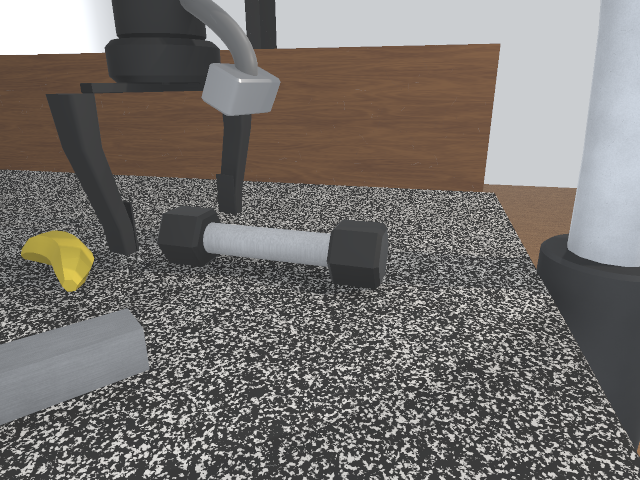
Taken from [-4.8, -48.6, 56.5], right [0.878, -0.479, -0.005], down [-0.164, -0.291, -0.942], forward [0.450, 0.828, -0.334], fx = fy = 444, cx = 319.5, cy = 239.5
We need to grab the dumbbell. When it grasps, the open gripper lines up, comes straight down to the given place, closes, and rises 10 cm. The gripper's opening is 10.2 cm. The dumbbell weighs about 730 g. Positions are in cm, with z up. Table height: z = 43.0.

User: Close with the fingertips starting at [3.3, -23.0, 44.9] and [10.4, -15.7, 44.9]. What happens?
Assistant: It's held firmly, and lifts cleanly.
